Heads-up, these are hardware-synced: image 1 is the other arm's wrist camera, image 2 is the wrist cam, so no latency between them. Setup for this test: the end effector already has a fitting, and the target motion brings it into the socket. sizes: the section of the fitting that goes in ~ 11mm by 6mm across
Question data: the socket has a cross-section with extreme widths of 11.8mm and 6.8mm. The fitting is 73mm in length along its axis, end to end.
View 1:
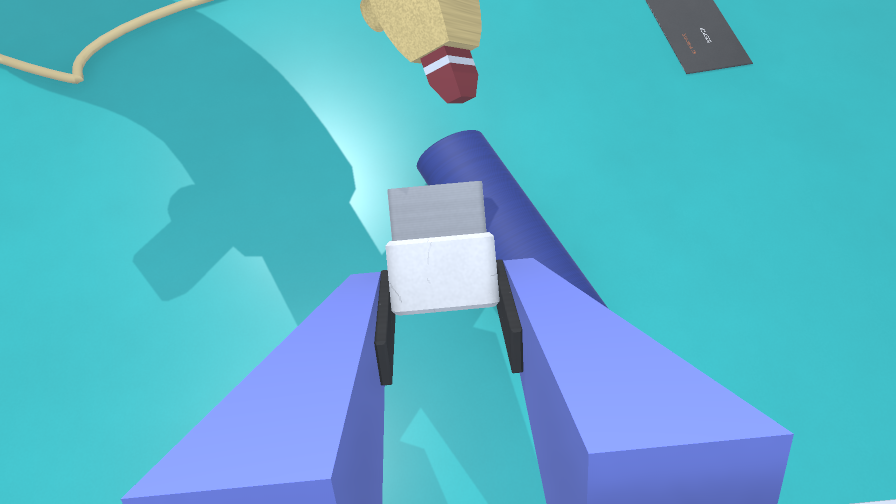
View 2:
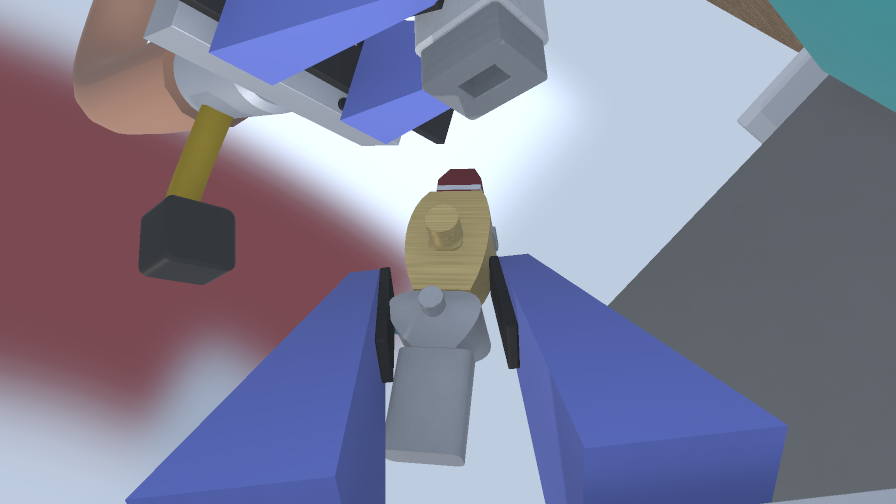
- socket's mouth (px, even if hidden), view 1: (434,188)
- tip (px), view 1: (461,100)
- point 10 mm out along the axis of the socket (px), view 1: (431,145)
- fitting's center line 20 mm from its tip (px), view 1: (429,8)
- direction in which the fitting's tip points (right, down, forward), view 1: [0.33, 0.94, 0.03]
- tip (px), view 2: (463,173)
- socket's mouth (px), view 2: (484,82)
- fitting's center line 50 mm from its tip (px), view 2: (438,348)
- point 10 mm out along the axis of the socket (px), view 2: (486,116)
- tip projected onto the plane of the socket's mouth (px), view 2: (460,119)
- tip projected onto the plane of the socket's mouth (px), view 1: (468,181)
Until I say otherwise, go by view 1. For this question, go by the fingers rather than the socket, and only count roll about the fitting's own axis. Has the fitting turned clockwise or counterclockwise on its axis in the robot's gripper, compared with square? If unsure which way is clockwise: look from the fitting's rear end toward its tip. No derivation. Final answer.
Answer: counterclockwise
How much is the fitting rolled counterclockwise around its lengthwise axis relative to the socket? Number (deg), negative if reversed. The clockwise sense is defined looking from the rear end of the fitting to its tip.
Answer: -32
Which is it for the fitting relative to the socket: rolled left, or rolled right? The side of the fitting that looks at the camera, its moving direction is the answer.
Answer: left
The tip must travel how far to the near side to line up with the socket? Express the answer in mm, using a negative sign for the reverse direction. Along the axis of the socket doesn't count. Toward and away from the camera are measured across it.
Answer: -14.2
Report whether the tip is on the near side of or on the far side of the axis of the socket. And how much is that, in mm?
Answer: near side, 14.2 mm
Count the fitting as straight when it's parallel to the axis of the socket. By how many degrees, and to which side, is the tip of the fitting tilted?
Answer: 14° to the right
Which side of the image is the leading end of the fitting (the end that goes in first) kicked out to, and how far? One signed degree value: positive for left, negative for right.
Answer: -14°
